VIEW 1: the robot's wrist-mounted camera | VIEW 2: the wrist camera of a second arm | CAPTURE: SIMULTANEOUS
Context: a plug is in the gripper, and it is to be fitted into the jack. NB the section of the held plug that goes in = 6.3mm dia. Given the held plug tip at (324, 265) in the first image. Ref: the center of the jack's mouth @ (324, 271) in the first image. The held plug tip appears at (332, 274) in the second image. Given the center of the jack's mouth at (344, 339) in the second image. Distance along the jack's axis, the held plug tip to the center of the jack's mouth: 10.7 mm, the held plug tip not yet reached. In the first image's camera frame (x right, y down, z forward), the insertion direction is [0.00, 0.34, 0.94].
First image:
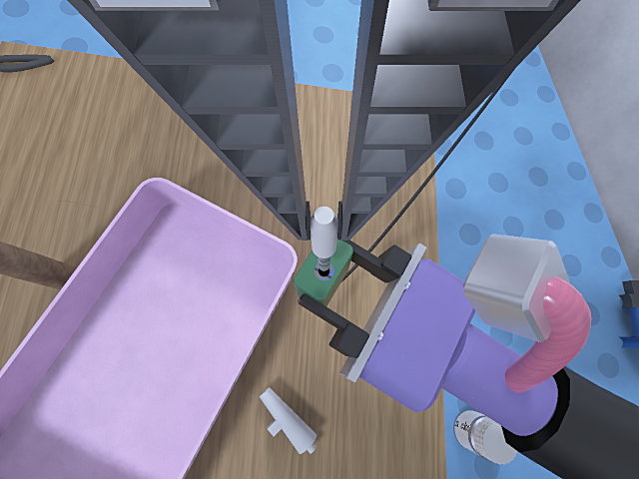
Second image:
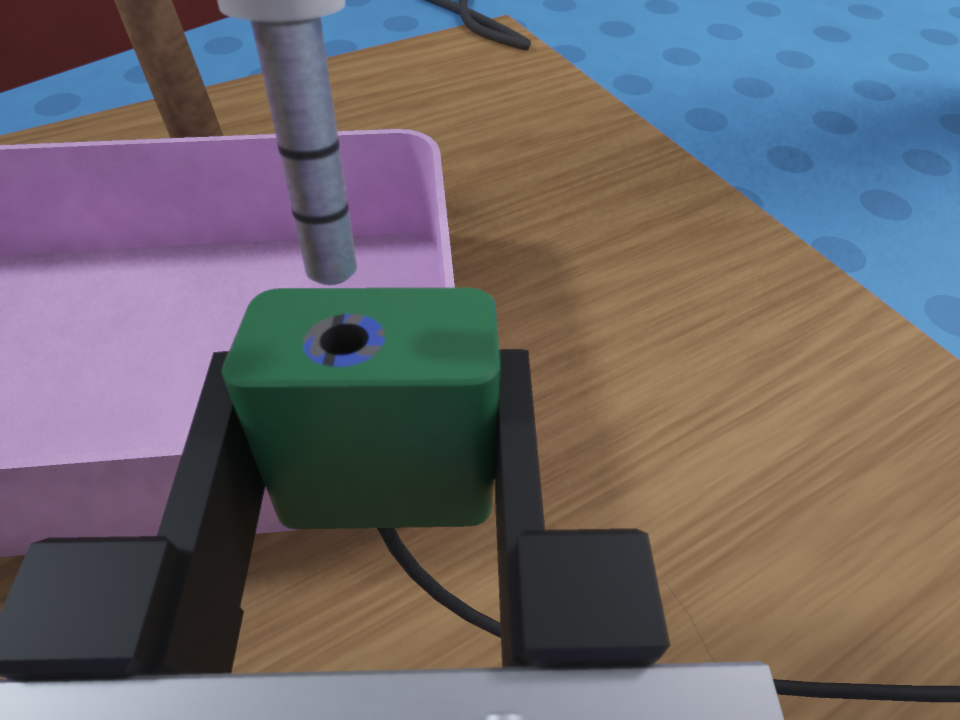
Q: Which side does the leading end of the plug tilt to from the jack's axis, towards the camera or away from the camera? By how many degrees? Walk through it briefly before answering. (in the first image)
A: If it were straight, the plug would be seen about 17° from end-on
It's seen about 17° from end-on
Its rear end leans 17 - 17 = 0°
Final answer: 0°
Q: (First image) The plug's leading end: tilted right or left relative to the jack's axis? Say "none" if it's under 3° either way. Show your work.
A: Leading end at (324, 265)
50 mm back along its center line: (324, 229)
If it were straight, that would be at (324, 230)
The difference has a component of 0.0 px right
At about 2.47 px/mm, that's 0.0 / 2.47 = 0.0 mm
Its rear end leans asin(0.0 / 50) = 0° that way
Final answer: none
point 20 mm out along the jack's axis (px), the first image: (324, 260)
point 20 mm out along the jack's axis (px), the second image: (320, 208)
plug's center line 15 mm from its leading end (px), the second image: (311, 161)
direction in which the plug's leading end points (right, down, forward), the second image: [-0.02, 0.73, 0.68]
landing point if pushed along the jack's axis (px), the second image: (344, 339)
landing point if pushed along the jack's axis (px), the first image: (324, 271)
